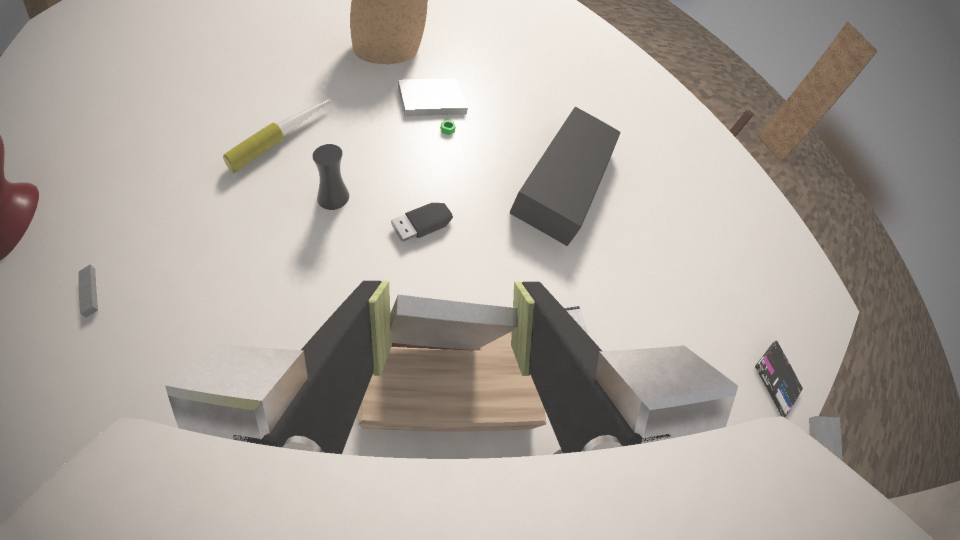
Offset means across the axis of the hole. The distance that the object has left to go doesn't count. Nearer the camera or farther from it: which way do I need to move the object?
Farther from it.
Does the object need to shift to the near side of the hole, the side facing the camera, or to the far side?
far
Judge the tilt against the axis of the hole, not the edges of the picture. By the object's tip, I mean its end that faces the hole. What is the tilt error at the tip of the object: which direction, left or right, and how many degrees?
Left, 7.8°
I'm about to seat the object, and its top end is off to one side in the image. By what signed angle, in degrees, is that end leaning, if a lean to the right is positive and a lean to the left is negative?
7.8°
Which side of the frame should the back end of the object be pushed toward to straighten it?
Left
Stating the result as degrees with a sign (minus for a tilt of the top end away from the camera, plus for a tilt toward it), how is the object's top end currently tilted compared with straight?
+6.0°
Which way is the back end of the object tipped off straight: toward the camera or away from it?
The back end is tipped toward the camera.
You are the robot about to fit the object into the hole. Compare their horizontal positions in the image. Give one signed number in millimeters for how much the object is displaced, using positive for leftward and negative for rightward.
+0.9 mm
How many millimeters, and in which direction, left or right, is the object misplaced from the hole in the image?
0.9 mm, left
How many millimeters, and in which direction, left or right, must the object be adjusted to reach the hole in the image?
0.9 mm, right
